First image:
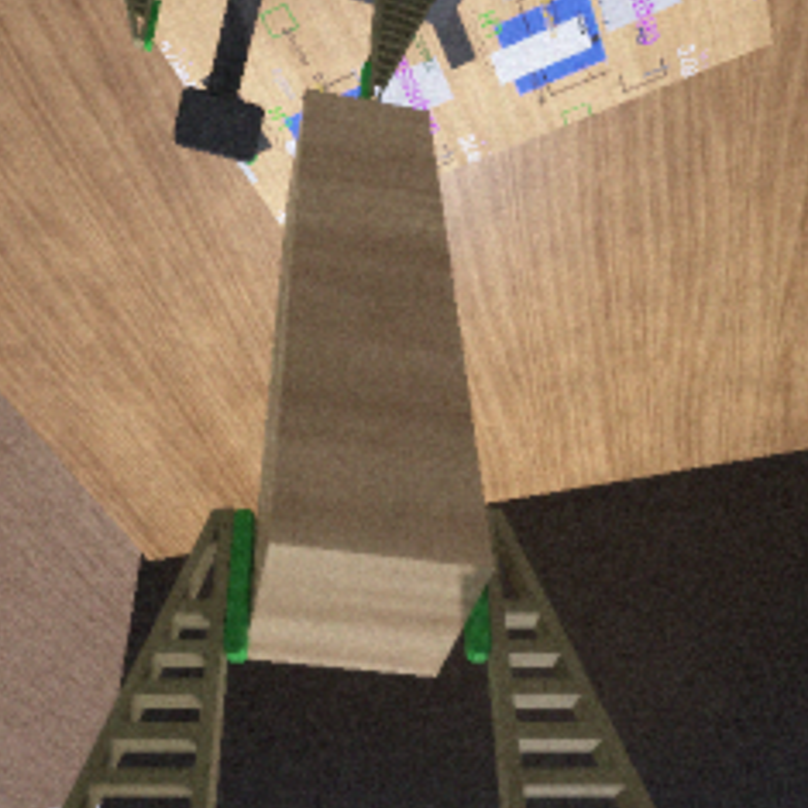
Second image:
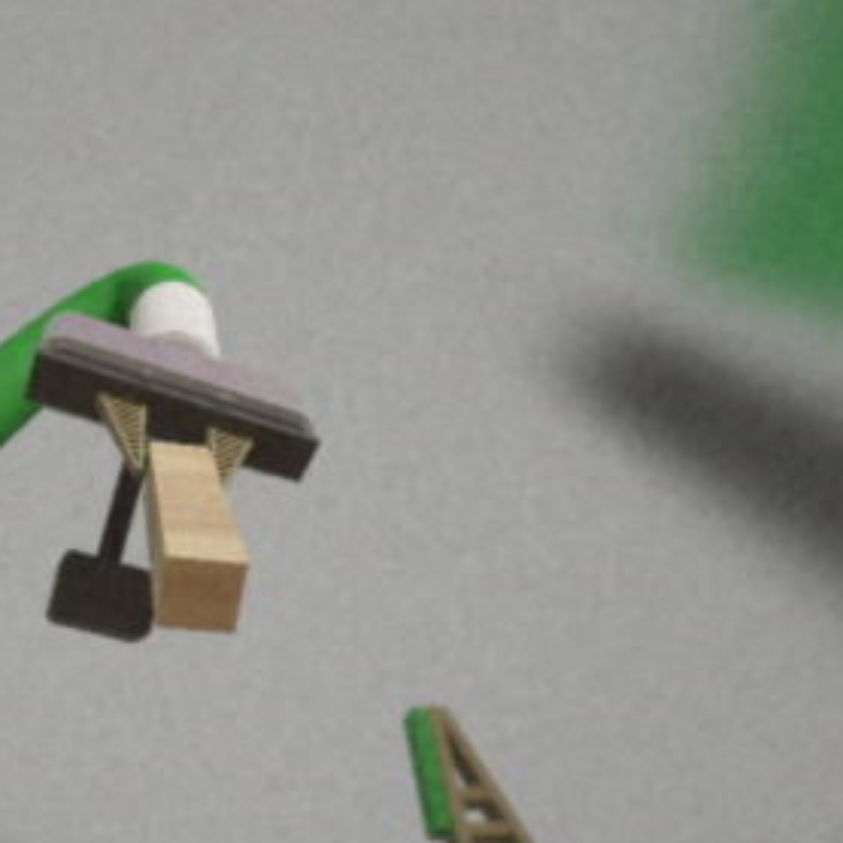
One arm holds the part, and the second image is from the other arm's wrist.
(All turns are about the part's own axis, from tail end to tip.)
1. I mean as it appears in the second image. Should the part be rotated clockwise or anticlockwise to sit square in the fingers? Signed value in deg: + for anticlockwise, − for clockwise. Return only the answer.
-11

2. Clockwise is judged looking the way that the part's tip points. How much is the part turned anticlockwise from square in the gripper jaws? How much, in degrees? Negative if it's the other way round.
-11

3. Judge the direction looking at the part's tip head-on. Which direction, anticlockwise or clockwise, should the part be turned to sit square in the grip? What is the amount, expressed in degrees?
Clockwise, 11 degrees

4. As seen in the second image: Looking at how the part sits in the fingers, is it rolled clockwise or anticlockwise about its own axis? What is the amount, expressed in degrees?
Anticlockwise, 11 degrees
